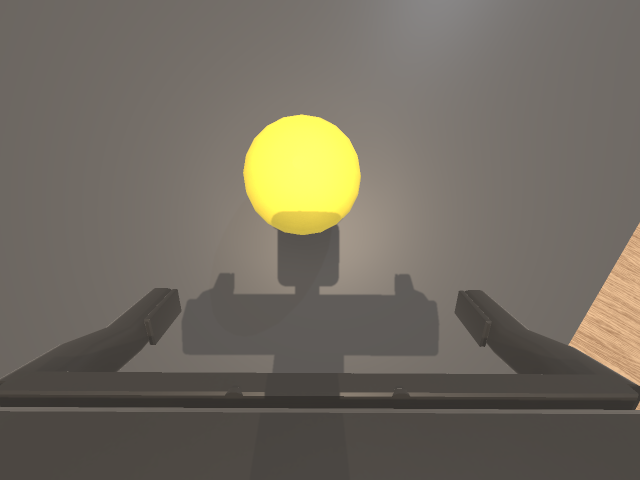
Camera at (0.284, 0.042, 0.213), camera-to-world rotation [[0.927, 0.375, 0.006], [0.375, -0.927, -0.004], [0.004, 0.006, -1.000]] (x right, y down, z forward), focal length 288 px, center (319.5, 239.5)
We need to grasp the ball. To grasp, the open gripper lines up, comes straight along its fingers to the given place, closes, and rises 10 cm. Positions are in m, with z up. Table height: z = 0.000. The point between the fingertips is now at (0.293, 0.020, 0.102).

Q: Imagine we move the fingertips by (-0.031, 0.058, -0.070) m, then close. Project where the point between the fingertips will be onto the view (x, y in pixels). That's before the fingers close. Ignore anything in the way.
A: (306, 173)

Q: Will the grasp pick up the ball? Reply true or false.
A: true

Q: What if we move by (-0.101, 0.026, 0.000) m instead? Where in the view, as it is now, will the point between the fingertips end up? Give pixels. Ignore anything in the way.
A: (100, 140)
